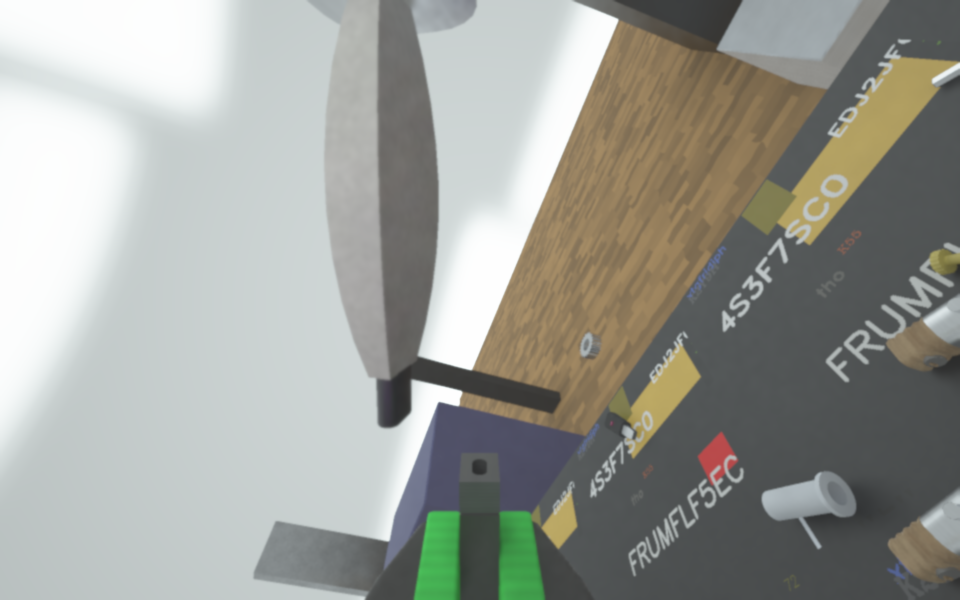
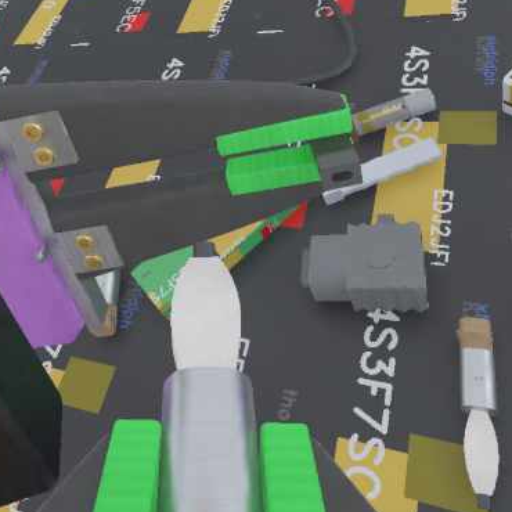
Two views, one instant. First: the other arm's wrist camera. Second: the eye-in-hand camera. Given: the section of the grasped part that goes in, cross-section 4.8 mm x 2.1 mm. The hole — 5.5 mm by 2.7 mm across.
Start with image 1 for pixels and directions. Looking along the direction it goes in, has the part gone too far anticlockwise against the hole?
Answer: No

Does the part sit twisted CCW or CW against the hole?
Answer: It sits twisted 15° CW.

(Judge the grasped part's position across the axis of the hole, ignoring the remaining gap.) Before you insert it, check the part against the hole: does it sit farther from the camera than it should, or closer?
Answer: Closer

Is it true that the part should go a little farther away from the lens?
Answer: Yes

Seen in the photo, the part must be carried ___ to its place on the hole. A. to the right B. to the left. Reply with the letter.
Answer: A
